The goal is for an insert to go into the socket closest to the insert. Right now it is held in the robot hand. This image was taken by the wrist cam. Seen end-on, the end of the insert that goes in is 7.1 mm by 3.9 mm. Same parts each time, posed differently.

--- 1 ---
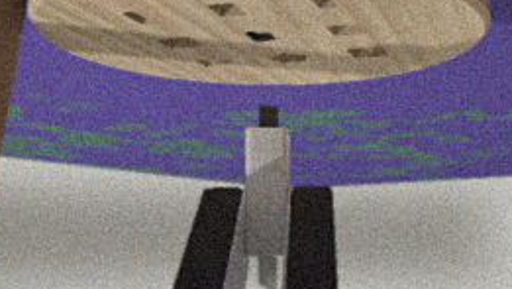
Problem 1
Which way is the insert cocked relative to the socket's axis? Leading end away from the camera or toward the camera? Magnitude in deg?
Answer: Away, 0.3 deg
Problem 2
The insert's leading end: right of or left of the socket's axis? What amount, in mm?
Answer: Right, 2.0 mm

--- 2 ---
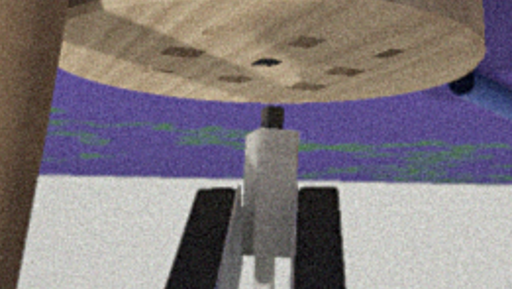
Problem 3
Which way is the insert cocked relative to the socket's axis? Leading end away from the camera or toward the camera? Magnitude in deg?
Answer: Toward, 0.8 deg
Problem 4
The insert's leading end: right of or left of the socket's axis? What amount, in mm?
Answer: Right, 1.6 mm

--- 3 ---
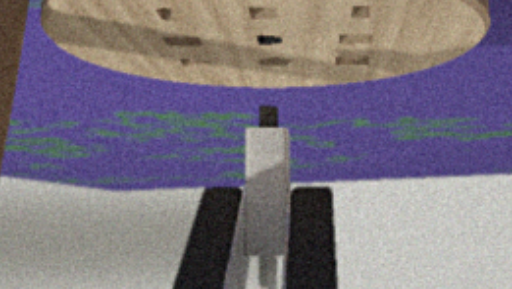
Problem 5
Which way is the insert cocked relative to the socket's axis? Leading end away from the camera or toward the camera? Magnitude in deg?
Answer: 0.0 deg
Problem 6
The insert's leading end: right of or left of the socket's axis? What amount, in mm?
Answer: 0.0 mm

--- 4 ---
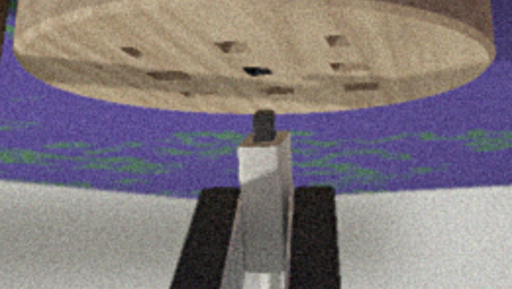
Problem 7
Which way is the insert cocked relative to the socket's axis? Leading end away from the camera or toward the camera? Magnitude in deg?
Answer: Toward, 20.3 deg
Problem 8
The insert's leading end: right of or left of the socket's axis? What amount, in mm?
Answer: Right, 1.3 mm

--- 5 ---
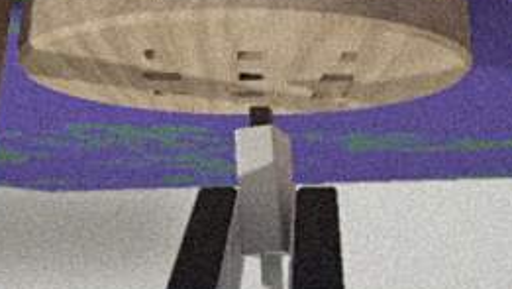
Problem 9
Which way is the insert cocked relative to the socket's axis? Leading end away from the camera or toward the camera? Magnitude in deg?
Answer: Away, 4.4 deg
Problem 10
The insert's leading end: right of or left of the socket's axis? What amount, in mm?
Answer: Right, 2.4 mm

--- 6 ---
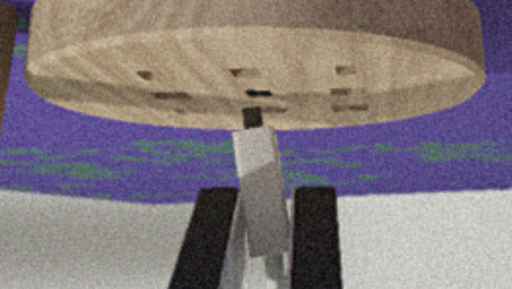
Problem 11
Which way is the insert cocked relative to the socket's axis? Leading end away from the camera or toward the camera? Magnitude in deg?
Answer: Away, 1.8 deg
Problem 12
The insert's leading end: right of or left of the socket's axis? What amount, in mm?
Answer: Left, 1.6 mm

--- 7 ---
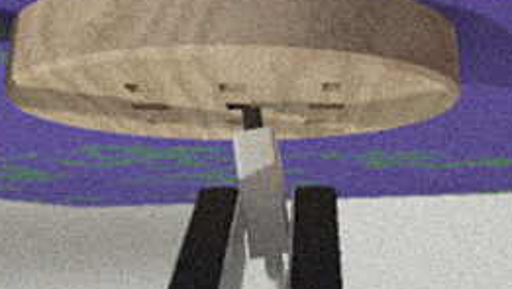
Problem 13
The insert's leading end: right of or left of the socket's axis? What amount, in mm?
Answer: Right, 2.8 mm

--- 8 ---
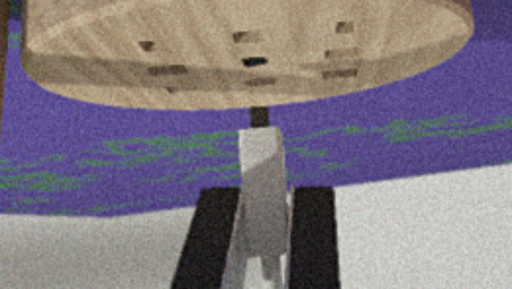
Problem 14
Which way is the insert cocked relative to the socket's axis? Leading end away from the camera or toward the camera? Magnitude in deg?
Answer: 0.0 deg
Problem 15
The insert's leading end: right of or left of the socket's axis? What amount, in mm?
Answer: Right, 0.1 mm
